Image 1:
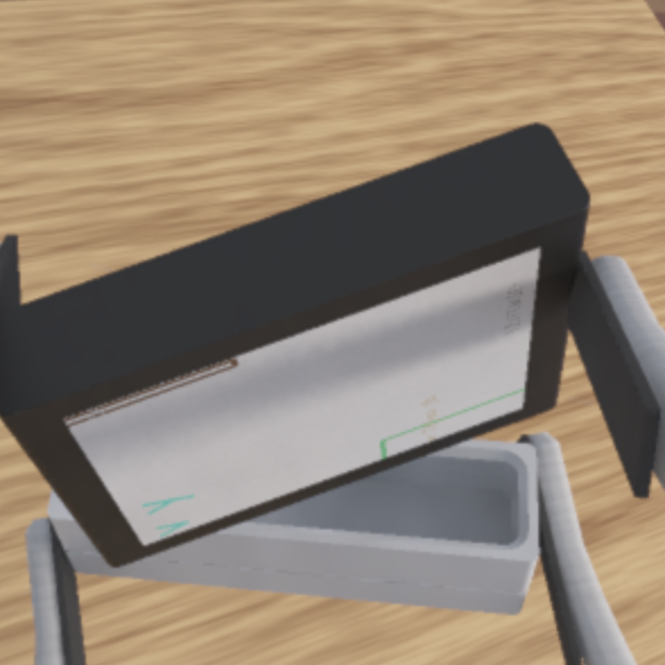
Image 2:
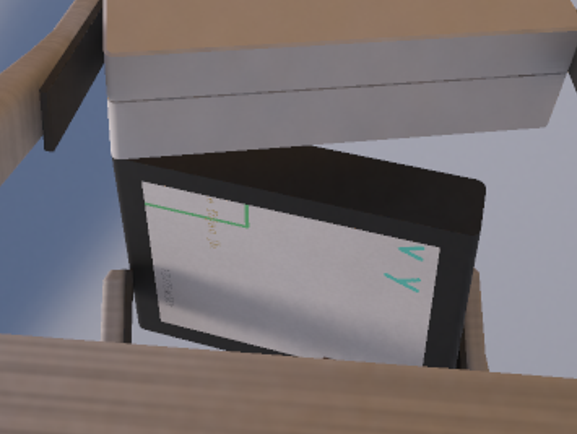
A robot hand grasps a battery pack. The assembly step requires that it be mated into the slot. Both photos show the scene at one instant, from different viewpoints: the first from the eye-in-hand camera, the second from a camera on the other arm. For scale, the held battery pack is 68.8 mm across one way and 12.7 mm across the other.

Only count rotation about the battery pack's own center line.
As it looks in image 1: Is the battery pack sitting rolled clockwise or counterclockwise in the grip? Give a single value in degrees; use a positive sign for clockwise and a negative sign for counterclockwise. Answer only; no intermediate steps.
-21.0
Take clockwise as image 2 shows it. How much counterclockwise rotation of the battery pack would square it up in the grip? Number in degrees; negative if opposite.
21.0
